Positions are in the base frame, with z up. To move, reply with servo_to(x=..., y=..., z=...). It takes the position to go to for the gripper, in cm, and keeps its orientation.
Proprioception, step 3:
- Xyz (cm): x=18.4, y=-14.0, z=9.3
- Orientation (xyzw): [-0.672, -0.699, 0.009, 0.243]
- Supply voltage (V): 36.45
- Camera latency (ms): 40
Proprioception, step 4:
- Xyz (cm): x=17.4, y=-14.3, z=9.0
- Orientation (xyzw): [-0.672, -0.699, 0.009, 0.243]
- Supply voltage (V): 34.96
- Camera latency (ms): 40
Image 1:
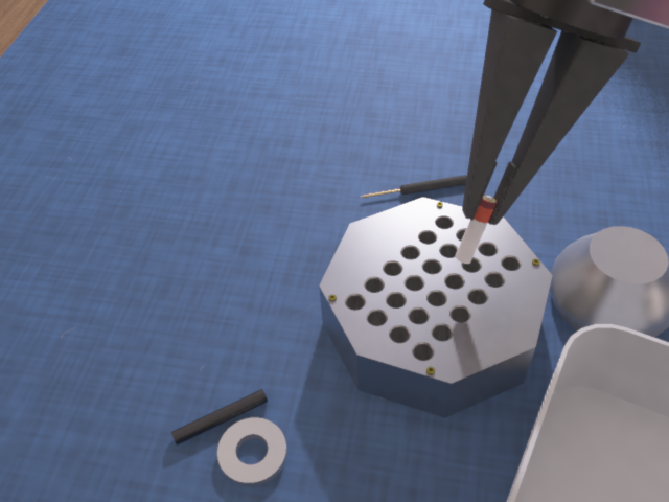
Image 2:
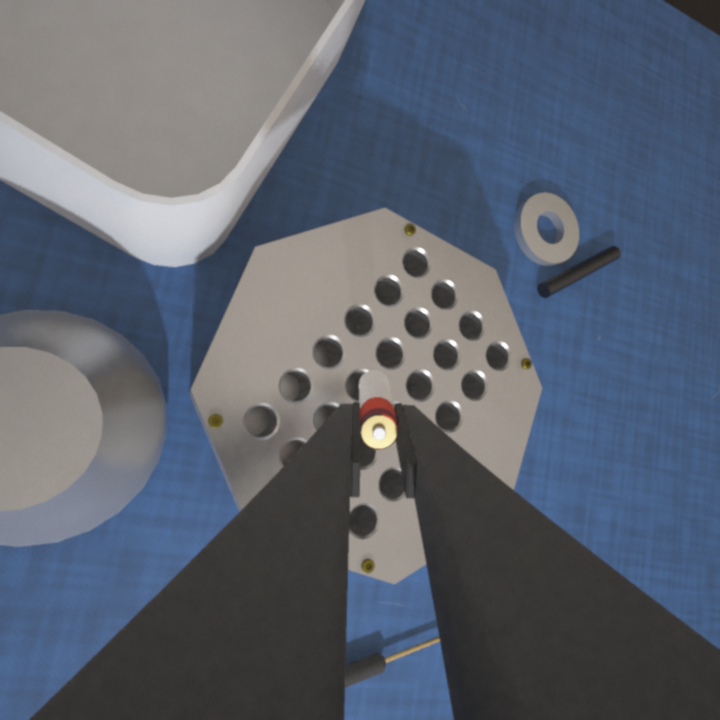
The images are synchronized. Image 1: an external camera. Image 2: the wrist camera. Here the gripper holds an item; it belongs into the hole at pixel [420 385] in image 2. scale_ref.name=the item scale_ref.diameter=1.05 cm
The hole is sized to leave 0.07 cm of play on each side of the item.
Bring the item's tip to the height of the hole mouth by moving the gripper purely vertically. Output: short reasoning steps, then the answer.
Now at x=17.4, y=-14.3, z=9.0
Move by x=0.0, y=0.0, z=-2.2
x: 17.4 + 0.0 = 17.4
y: -14.3 + 0.0 = -14.3
z: 9.0 - 2.2 = 6.8
So: servo_to(x=17.4, y=-14.3, z=6.8)
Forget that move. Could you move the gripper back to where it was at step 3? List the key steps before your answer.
Now at x=17.4, y=-14.3, z=9.0
Move by x=1.0, y=0.3, z=0.3
x: 17.4 + 1.0 = 18.4
y: -14.3 + 0.3 = -14.0
z: 9.0 + 0.3 = 9.3
So: servo_to(x=18.4, y=-14.0, z=9.3)
